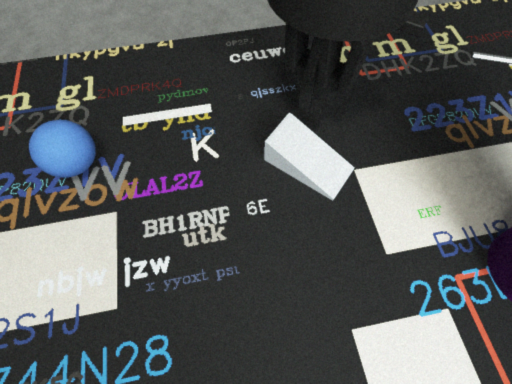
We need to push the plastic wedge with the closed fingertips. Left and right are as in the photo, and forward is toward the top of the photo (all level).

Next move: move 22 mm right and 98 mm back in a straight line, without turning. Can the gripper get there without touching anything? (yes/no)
no
